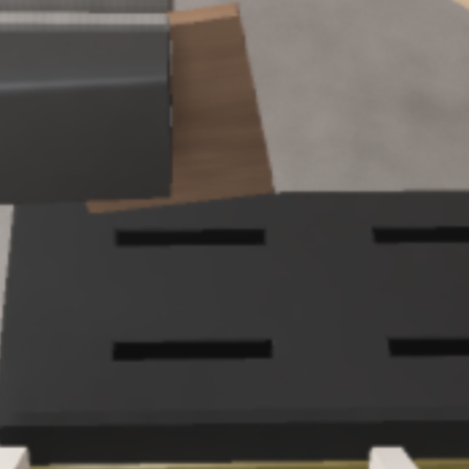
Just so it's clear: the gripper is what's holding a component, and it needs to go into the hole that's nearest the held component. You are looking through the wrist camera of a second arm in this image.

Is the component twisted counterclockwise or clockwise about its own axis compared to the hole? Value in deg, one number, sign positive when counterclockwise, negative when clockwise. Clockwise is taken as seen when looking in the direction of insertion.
-2
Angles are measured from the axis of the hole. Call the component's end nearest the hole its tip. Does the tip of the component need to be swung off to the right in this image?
No.
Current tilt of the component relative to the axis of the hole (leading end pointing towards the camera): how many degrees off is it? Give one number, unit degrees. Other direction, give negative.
-6
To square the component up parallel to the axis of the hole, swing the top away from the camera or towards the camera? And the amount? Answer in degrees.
Away, 6°
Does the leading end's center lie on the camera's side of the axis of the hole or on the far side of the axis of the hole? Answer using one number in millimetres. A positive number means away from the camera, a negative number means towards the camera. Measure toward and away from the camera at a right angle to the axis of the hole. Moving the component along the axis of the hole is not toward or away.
-1
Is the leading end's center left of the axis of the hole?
Yes
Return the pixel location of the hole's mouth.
[193, 348]
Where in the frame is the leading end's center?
[181, 198]
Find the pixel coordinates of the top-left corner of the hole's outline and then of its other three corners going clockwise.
[113, 340], [272, 338], [273, 356], [113, 358]
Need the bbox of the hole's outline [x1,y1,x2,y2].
[113, 338, 273, 358]
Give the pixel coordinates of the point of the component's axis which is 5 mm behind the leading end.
[174, 178]
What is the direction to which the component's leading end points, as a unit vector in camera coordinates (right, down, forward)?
[0.19, 0.40, 0.90]
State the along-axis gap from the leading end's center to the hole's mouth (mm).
44 mm
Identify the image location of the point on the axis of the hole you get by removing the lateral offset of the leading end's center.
[193, 194]
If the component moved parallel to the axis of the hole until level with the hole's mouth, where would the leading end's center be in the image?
[184, 351]
